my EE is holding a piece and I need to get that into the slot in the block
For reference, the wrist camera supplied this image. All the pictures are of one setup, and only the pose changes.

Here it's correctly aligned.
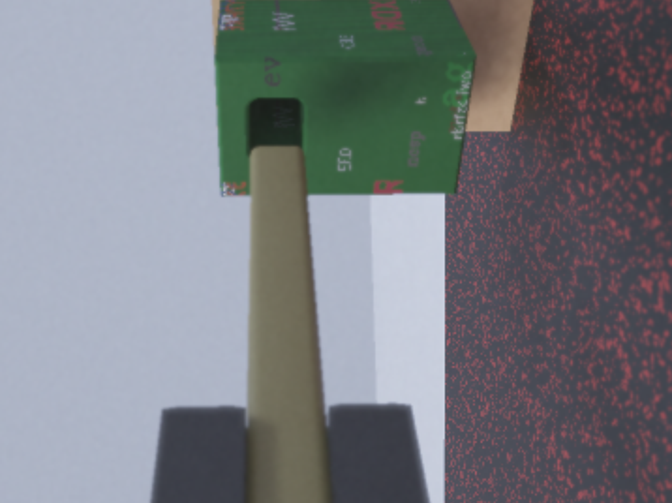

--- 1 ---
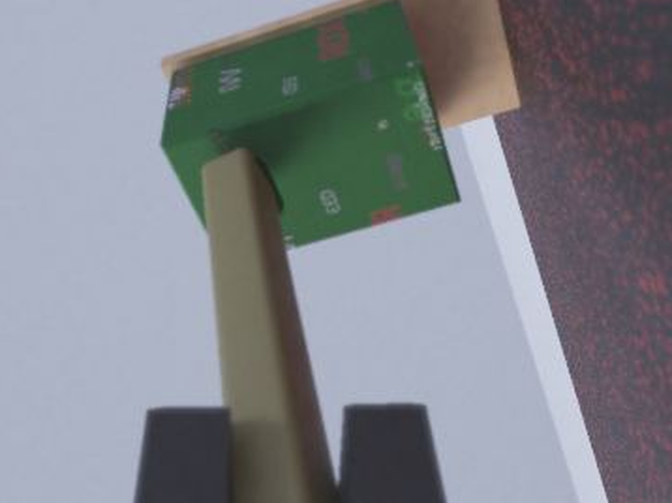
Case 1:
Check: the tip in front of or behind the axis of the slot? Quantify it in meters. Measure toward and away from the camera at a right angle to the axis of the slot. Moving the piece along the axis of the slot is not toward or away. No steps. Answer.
0.0076 m in front

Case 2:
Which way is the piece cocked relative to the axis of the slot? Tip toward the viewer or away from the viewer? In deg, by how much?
2° away
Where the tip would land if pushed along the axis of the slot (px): [238, 167]
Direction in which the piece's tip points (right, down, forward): [-0.13, -0.51, 0.85]

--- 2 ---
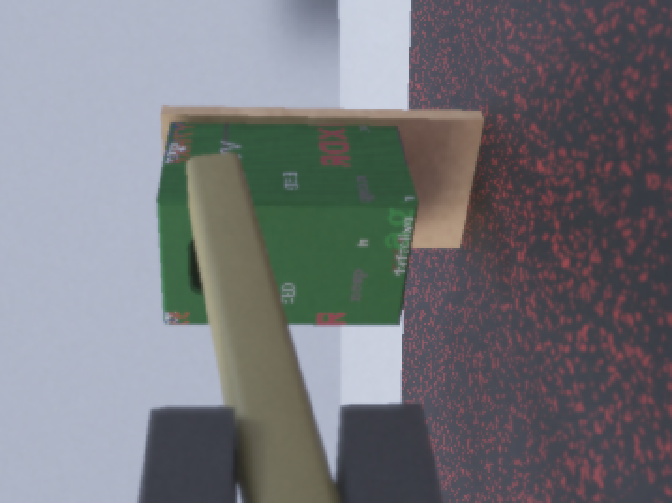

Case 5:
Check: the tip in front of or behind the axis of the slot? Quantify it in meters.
0.0266 m in front

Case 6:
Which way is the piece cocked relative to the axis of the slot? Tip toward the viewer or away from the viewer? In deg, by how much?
2° away
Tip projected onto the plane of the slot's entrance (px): [214, 176]
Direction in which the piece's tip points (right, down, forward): [-0.20, -0.50, 0.84]

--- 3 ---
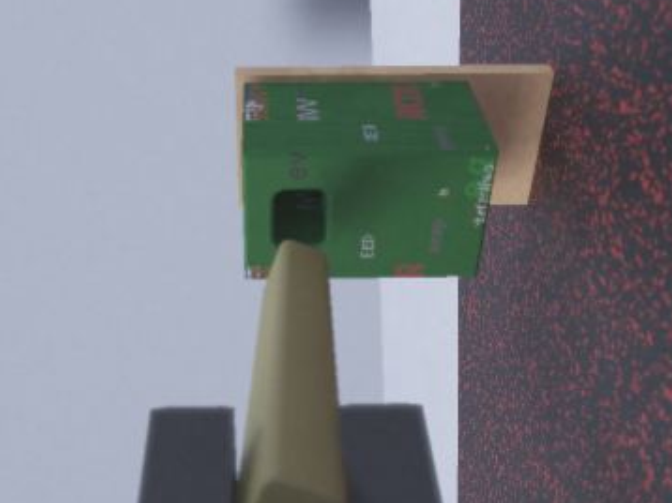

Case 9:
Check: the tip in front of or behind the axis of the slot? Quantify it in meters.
0.0047 m behind

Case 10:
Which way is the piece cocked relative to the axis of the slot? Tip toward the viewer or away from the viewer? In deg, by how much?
22° away
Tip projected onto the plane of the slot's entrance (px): [293, 235]
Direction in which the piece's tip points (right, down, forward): [0.03, -0.18, 0.98]

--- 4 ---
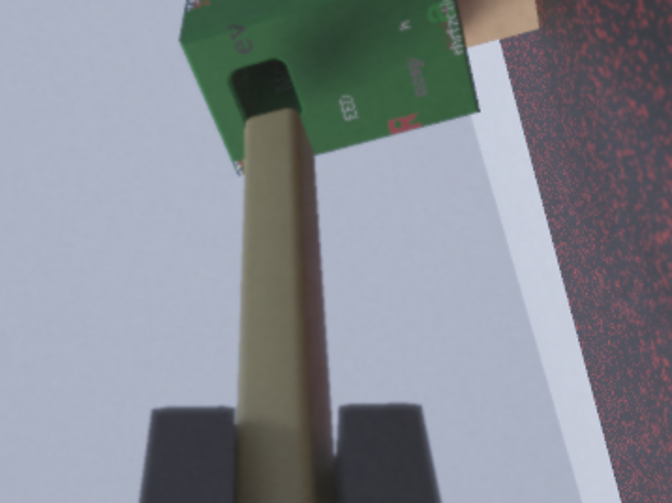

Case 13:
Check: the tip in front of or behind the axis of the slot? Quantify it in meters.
0.0010 m behind

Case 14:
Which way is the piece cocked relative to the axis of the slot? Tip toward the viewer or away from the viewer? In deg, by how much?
7° toward
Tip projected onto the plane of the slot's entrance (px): [279, 99]
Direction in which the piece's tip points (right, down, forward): [-0.01, -0.65, 0.76]

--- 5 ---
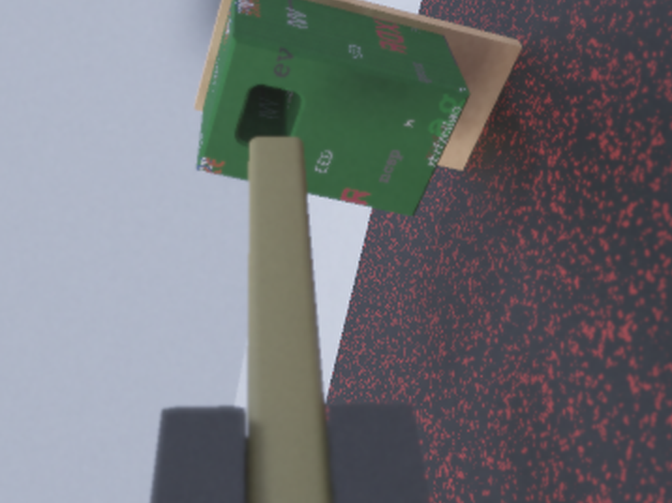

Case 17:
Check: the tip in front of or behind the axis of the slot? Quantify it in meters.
0.0037 m in front

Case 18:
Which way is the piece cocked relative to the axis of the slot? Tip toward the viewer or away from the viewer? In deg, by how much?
2° toward
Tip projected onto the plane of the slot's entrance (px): [274, 106]
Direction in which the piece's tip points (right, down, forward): [-0.03, -0.56, 0.83]

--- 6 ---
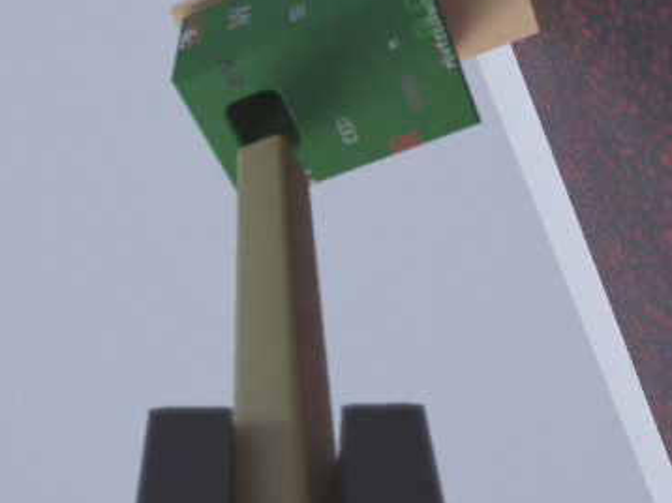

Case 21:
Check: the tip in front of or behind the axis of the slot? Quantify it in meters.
0.0030 m behind

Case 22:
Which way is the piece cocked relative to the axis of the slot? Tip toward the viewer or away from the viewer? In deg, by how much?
2° toward
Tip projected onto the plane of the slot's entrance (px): [272, 138]
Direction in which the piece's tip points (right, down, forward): [-0.03, -0.55, 0.83]

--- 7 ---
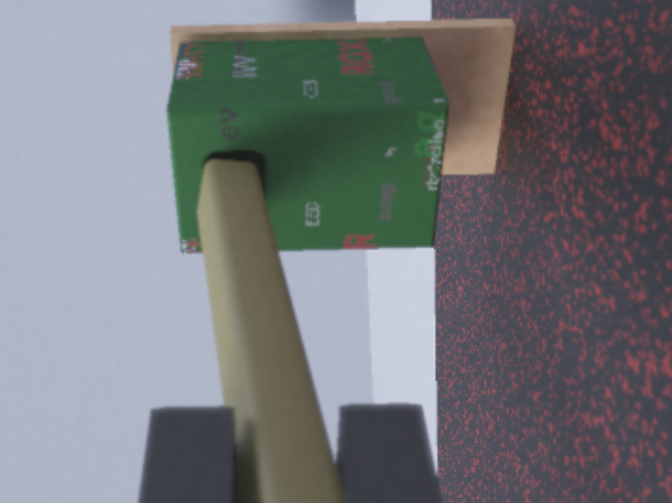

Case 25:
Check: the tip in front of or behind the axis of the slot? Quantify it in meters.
0.0003 m behind

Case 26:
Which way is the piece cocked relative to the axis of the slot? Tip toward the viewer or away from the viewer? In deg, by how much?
3° away
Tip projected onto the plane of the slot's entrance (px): [226, 185]
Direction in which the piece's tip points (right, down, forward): [-0.17, -0.48, 0.86]
